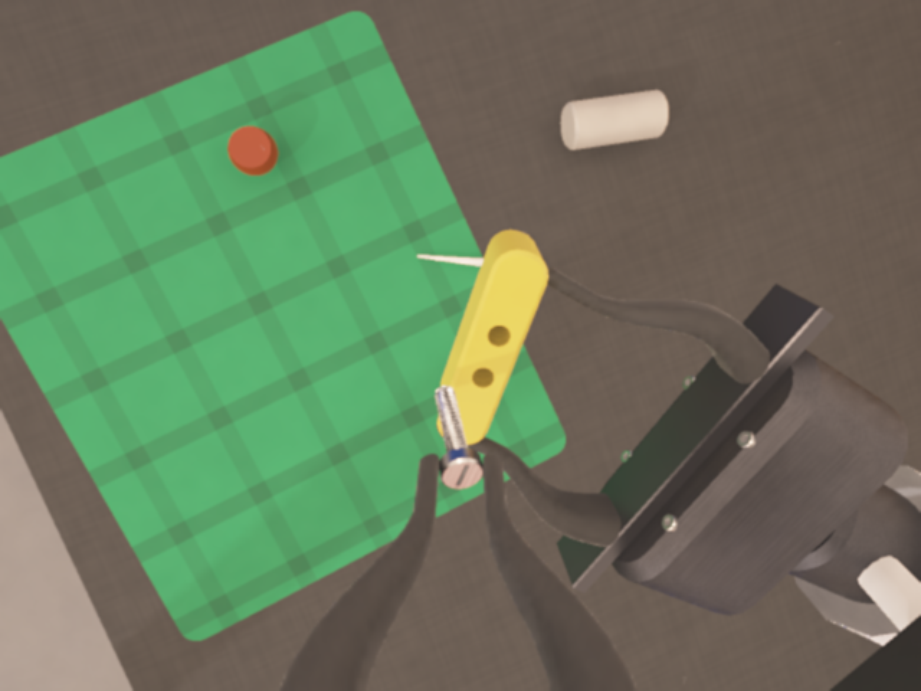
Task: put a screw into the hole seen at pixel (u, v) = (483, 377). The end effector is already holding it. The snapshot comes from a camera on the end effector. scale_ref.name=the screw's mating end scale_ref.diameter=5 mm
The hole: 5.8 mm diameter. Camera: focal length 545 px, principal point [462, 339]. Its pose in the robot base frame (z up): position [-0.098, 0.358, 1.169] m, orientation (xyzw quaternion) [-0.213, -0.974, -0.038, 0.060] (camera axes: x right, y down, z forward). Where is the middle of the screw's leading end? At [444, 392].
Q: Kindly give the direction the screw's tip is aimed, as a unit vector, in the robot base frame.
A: [-0.17, -0.51, -0.84]
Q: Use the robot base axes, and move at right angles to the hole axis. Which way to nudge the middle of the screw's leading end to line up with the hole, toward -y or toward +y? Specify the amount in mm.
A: +y, 2 mm
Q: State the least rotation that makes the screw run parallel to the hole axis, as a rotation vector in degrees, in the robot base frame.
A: [15, 4, -5]
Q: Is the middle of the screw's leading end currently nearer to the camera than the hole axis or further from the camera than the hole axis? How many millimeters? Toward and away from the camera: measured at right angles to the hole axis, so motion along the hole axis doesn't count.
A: further, 2 mm
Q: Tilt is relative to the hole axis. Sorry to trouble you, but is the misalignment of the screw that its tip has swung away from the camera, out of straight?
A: No
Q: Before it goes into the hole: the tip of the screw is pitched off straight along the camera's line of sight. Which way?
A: Toward the lens
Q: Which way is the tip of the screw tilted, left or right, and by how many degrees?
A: Left, 10 degrees
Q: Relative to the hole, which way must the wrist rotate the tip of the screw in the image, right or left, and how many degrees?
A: Right, 10 degrees
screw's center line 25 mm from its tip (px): [461, 468]
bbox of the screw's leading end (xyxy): [435, 385, 454, 399]
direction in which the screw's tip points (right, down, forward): [-0.17, -0.58, 0.80]
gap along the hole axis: 4 mm
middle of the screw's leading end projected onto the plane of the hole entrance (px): [445, 385]
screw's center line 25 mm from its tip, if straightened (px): [440, 450]
